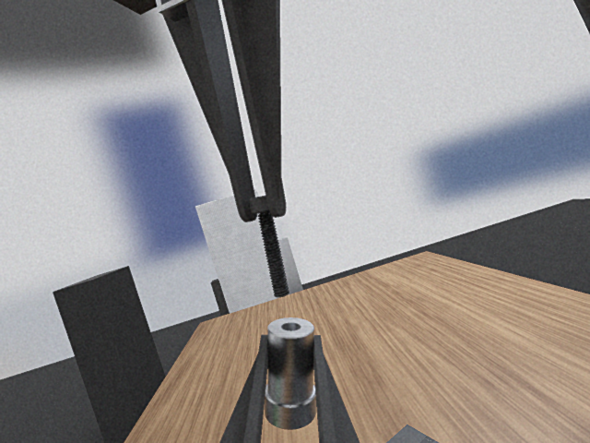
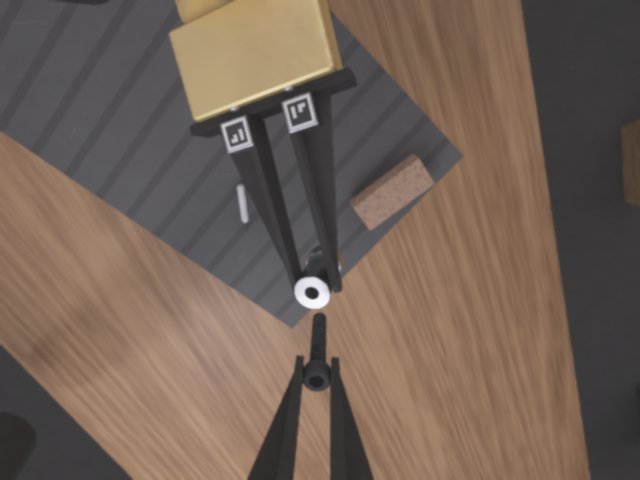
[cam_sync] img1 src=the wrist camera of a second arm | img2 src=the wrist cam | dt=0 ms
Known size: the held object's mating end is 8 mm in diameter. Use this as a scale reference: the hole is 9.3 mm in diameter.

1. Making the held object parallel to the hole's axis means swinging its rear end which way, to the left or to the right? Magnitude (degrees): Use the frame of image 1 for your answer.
Right, 12°
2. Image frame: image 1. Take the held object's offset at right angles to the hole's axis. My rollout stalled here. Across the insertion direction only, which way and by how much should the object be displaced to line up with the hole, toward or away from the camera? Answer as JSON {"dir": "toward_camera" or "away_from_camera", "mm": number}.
{"dir": "toward_camera", "mm": 10}
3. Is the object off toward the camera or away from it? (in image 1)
away
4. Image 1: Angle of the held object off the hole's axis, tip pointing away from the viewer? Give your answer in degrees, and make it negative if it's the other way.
1
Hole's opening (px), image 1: (290,326)
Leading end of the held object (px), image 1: (281,294)
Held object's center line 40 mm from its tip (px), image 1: (265,215)
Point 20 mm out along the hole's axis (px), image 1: (291,284)
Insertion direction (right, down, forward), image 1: [-0.01, 0.99, 0.10]
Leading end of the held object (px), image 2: (319,318)
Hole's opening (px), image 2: (311,293)
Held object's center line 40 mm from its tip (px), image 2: (317,367)
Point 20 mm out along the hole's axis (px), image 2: (303,313)
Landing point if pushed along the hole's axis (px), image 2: (324,305)
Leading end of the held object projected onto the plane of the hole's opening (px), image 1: (281,318)
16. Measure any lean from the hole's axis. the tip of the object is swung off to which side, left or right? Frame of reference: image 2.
left
